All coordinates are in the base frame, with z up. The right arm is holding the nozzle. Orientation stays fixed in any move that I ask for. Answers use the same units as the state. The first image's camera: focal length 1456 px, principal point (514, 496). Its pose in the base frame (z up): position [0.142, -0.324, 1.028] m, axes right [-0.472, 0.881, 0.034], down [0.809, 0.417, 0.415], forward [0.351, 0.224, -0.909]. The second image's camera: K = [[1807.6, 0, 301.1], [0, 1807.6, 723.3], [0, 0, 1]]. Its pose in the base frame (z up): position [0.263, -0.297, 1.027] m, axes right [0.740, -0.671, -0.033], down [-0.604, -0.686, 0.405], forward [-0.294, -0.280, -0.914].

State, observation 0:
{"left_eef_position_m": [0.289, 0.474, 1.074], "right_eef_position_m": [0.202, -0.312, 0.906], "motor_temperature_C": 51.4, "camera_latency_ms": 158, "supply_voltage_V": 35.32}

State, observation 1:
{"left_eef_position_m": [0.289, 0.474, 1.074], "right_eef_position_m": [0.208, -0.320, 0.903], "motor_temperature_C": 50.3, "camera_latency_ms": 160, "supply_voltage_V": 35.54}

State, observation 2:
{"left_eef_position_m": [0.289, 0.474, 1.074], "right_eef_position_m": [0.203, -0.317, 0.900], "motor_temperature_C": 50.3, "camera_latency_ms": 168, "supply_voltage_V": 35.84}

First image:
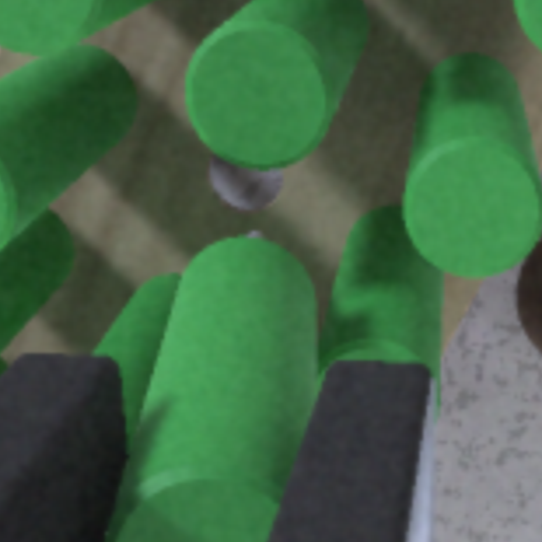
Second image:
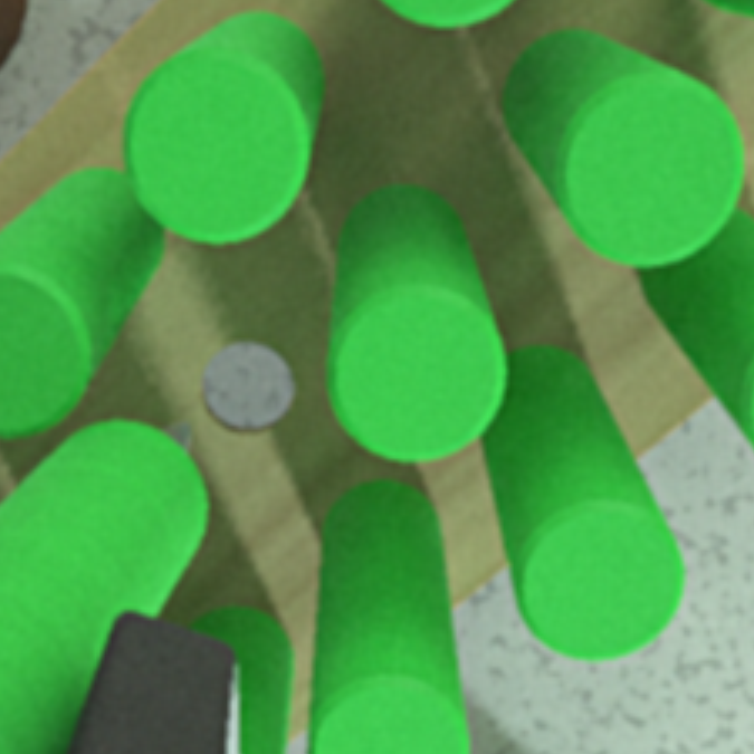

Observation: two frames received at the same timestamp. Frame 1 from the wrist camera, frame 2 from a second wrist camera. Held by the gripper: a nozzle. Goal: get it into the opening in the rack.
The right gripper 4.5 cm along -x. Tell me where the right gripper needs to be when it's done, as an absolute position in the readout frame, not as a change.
[0.158, -0.317, 0.900]
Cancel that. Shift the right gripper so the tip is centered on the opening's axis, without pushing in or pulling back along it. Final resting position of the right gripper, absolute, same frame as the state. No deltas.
[0.205, -0.324, 0.900]
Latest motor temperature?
50.3 C
